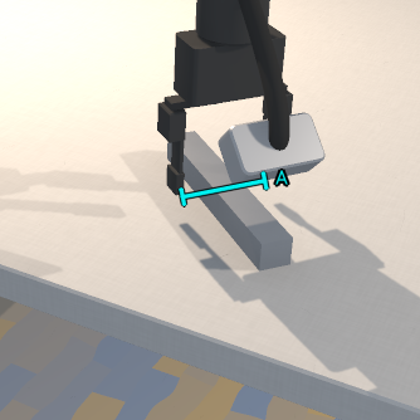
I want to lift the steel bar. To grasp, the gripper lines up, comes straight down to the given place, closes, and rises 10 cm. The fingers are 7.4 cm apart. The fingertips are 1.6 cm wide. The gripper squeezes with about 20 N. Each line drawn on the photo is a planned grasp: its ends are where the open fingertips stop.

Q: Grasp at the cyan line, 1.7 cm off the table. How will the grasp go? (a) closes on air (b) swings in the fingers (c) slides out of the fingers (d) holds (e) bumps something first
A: d
